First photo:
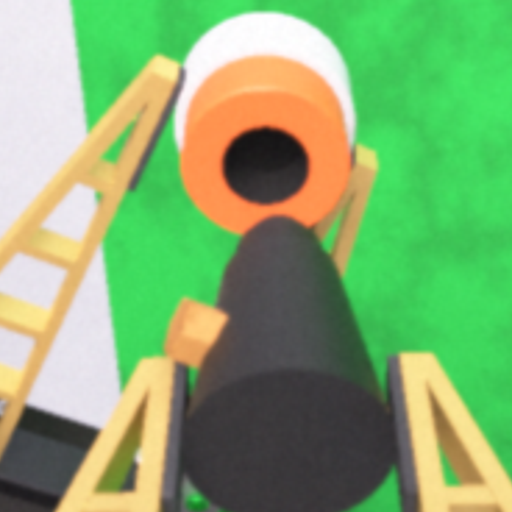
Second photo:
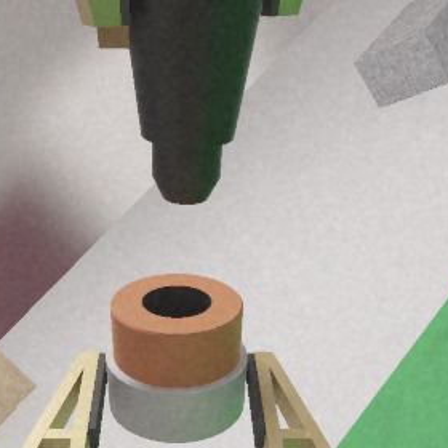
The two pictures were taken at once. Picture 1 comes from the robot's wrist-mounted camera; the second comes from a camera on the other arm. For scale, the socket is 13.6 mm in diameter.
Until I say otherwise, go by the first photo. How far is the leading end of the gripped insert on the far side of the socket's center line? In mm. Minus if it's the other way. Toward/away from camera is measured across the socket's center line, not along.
0

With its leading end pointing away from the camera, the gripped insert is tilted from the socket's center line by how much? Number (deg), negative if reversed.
-2

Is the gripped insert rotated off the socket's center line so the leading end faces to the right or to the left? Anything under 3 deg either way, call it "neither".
neither

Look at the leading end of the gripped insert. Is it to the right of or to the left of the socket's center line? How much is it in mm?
right, 2 mm

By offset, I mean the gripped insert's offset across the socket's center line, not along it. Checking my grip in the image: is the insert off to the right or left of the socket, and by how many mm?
Right, 2 mm
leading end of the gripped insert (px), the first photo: (278, 238)
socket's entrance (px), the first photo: (265, 166)
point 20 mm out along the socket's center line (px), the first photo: (266, 238)
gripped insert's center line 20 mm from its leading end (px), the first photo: (283, 330)
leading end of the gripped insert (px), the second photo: (185, 196)
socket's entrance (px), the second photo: (176, 301)
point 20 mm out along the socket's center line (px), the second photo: (176, 199)
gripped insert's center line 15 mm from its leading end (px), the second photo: (188, 106)
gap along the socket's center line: 20 mm
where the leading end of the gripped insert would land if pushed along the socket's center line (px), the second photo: (184, 299)
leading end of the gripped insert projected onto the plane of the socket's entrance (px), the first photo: (277, 166)

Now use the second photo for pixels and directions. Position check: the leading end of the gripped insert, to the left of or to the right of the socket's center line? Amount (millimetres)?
right, 2 mm

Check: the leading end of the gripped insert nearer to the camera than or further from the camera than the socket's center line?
further
